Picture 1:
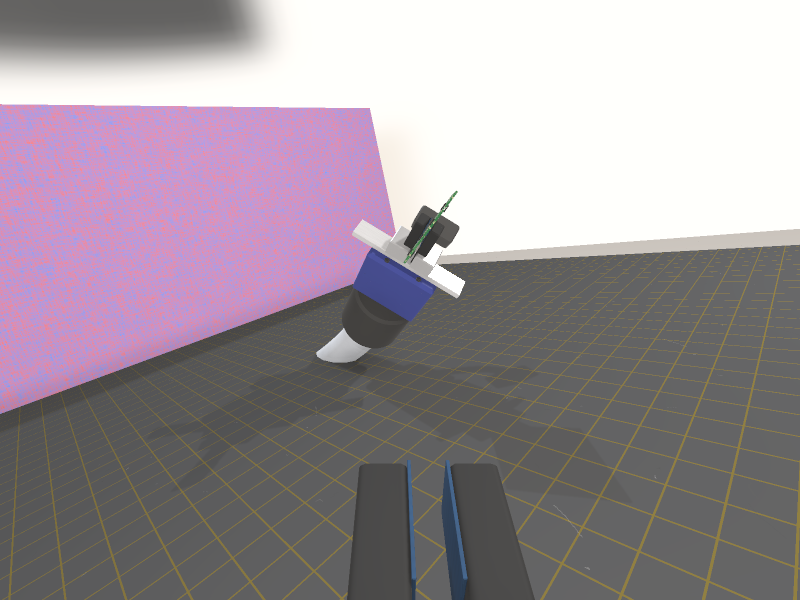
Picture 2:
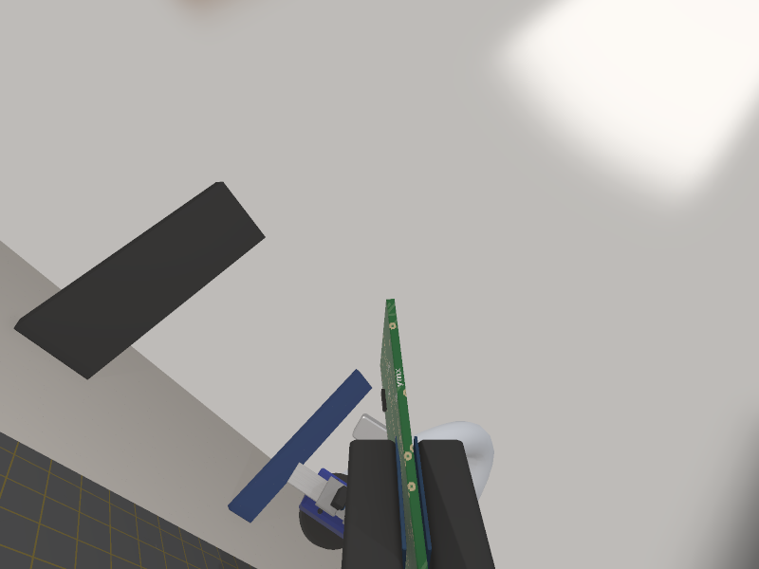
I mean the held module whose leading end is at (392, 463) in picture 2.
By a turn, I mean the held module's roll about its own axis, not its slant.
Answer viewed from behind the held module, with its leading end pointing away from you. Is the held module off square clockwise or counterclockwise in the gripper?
counterclockwise
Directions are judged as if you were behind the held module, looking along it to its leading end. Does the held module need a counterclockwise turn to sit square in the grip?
no
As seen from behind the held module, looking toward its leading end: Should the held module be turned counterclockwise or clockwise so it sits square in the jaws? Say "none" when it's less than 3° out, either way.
clockwise
